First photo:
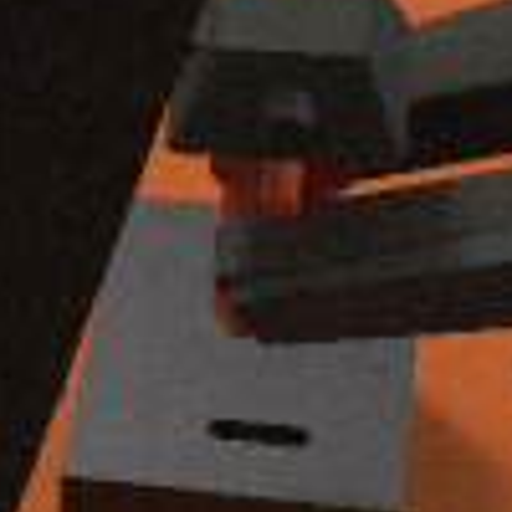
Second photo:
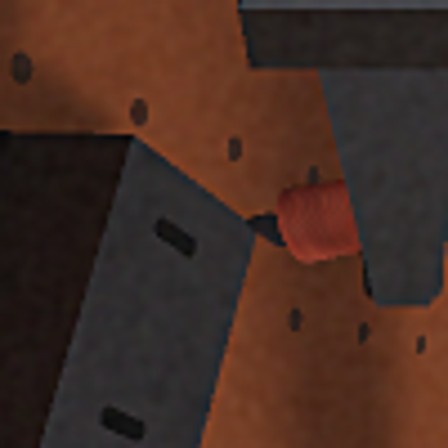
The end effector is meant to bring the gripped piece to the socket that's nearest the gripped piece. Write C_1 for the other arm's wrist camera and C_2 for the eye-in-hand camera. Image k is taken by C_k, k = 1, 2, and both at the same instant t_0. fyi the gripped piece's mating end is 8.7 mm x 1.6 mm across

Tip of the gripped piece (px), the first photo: (274, 332)
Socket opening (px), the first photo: (258, 432)
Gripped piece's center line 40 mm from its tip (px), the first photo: (290, 58)
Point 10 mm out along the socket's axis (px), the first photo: (263, 356)
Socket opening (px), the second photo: (176, 237)
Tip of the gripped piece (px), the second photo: (263, 232)
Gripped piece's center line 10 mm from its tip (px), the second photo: (330, 219)
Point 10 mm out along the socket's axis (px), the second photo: (237, 241)
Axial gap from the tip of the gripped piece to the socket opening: 14.3 mm
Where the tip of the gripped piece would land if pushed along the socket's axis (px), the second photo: (174, 226)
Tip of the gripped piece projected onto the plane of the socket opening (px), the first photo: (266, 442)
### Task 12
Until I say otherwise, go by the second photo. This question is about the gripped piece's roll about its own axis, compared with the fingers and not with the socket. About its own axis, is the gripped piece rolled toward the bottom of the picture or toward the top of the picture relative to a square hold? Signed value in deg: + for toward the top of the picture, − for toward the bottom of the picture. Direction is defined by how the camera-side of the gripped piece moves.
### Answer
-2.0
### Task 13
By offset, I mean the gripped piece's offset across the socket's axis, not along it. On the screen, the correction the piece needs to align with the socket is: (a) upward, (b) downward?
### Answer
(b) downward
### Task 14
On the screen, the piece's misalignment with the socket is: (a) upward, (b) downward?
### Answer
(a) upward
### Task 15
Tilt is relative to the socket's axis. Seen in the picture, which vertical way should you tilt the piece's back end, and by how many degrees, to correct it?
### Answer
Down, 12.8°
